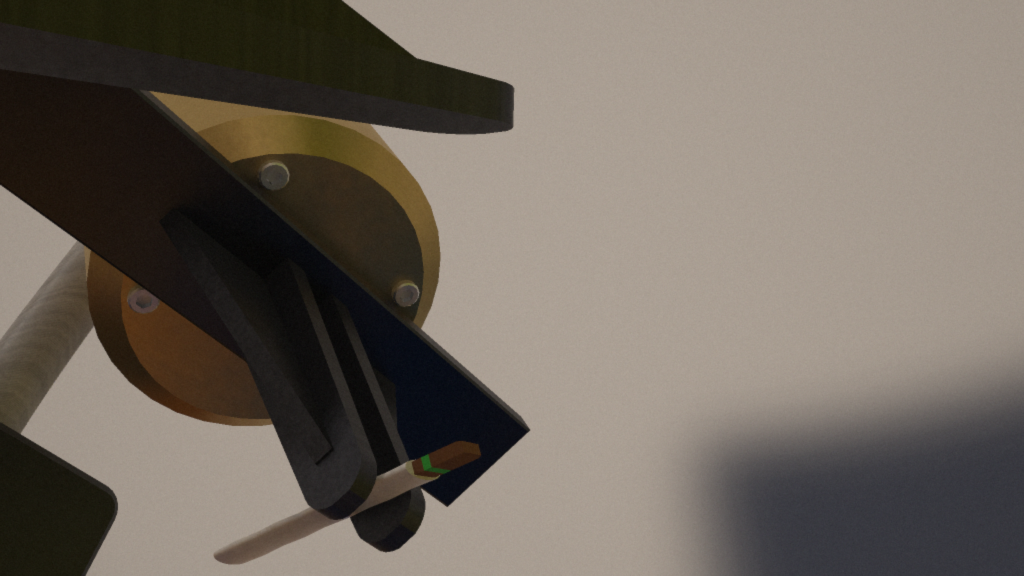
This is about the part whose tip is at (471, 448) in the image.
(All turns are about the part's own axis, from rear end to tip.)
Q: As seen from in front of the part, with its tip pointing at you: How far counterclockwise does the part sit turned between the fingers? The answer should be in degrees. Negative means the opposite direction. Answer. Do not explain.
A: +24
